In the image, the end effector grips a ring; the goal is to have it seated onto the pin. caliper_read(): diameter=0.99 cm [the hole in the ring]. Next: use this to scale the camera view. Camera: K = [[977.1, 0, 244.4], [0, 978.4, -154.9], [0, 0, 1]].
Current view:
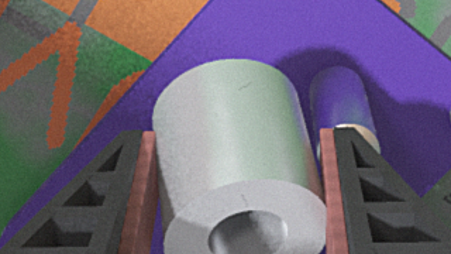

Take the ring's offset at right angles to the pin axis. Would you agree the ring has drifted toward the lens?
Yes
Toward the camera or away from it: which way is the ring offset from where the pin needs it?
Toward
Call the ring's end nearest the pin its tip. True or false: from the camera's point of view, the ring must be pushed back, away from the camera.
True
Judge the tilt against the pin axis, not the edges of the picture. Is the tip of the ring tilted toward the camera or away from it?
toward
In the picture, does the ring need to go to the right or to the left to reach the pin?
It needs to go to the right.
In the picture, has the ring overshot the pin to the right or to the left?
It has overshot to the left.
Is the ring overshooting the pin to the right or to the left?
left
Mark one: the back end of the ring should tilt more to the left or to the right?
left
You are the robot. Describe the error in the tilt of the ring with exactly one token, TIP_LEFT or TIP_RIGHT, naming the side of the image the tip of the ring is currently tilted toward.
TIP_LEFT
